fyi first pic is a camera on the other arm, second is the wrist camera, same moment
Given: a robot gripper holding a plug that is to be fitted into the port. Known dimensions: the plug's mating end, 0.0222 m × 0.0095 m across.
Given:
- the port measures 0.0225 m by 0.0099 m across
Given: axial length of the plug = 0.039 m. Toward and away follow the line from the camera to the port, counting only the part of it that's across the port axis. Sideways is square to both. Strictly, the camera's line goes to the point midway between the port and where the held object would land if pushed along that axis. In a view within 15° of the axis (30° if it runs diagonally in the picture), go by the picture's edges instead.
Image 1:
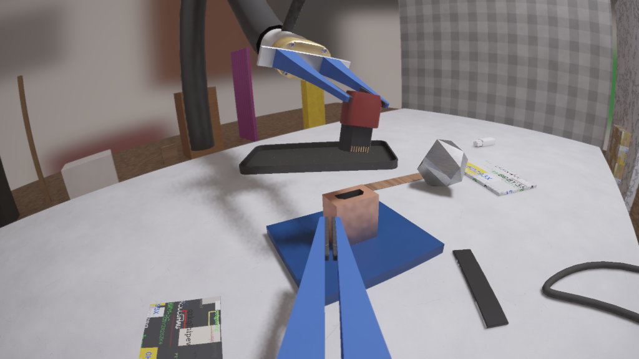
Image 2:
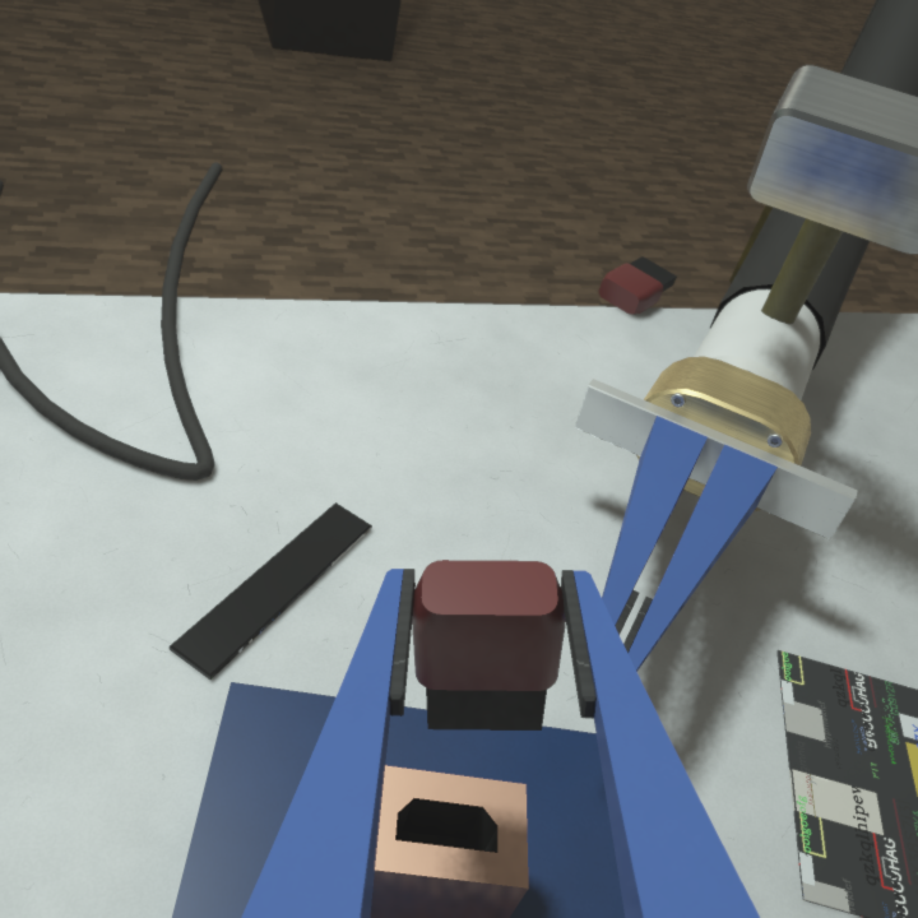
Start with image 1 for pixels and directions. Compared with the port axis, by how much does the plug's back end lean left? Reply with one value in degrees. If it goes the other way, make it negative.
-9

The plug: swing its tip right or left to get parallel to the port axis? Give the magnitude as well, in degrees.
Right, 9°

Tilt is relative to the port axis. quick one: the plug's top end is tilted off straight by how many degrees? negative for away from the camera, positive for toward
-8°

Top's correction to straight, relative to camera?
8° toward the camera.

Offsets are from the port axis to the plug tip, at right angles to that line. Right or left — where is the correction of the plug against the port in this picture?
Left

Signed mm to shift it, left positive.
4 mm

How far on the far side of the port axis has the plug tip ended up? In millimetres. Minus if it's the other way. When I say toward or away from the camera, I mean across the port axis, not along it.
-6

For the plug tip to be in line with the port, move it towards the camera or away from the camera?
Away

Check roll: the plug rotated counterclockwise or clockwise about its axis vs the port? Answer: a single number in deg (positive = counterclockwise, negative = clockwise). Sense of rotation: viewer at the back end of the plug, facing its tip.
1

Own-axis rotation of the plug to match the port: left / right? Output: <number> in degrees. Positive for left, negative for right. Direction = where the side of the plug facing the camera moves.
1
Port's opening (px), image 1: [350, 194]
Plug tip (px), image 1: [355, 151]
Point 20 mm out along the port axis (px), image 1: [350, 169]
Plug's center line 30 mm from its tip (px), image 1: [361, 106]
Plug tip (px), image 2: [484, 708]
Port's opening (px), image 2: [447, 824]
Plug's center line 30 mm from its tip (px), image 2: [488, 619]
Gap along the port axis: 35 mm
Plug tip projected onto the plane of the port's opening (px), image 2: [448, 791]
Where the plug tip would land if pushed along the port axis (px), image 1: [355, 198]

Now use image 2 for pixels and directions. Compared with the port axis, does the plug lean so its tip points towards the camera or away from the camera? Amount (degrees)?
Away, 6°

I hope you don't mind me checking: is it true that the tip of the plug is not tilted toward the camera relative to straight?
Yes
